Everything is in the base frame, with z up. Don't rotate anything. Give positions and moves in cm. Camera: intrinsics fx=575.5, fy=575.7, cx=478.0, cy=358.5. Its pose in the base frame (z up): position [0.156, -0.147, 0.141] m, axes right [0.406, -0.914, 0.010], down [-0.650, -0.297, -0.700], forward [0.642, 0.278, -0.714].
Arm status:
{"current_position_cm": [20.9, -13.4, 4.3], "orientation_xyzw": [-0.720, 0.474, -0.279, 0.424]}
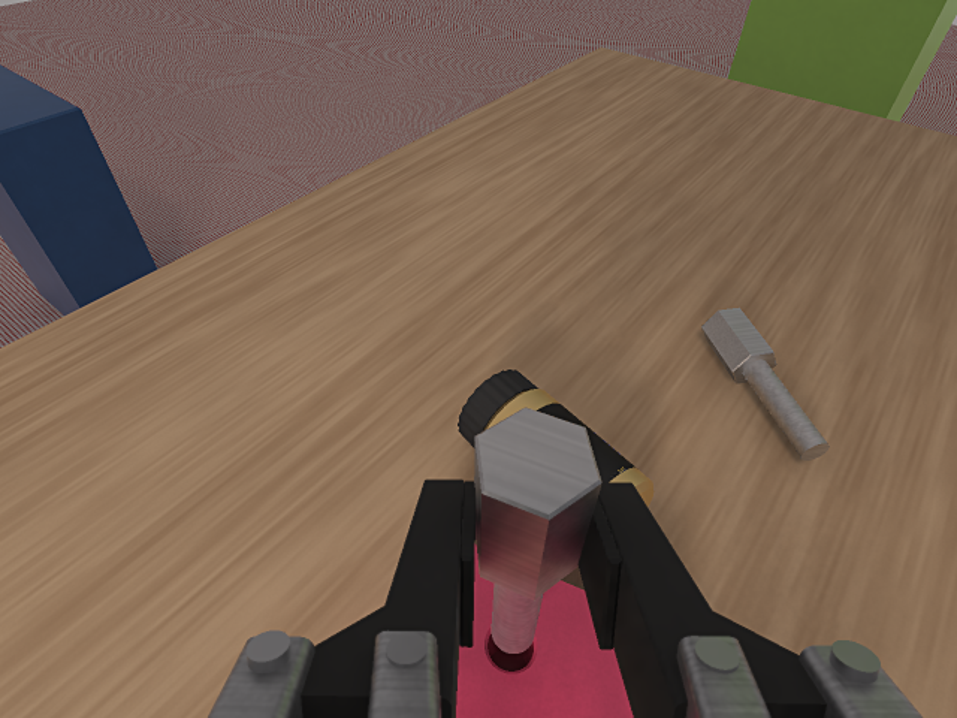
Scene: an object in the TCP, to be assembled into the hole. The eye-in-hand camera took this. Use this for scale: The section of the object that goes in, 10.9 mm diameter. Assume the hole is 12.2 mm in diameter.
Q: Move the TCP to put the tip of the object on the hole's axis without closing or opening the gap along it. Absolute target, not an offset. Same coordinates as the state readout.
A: [20.9, -13.4, 4.3]

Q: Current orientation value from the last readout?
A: [-0.720, 0.474, -0.279, 0.424]
